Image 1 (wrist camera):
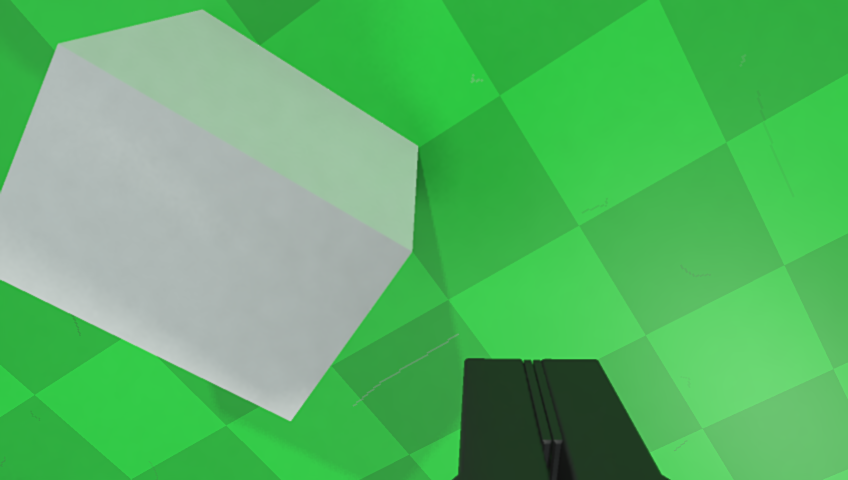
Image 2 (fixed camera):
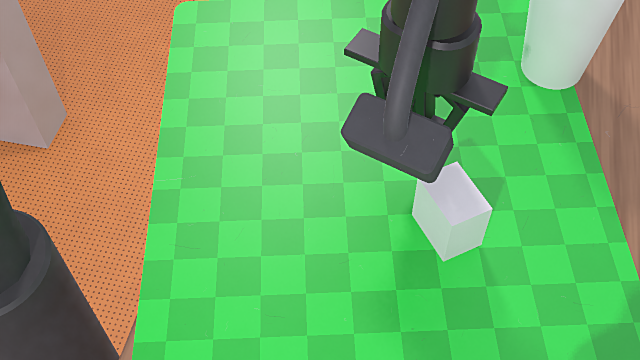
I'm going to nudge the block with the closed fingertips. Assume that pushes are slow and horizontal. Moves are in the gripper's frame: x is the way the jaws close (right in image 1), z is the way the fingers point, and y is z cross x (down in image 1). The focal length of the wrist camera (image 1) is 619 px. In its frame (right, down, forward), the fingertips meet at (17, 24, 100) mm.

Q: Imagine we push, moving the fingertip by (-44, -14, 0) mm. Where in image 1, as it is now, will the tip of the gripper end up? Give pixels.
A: (249, 309)

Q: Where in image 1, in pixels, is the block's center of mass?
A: (241, 193)

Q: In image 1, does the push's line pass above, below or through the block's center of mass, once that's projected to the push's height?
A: Below it

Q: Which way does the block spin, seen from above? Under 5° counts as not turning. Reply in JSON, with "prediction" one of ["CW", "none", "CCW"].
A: {"prediction": "CW"}
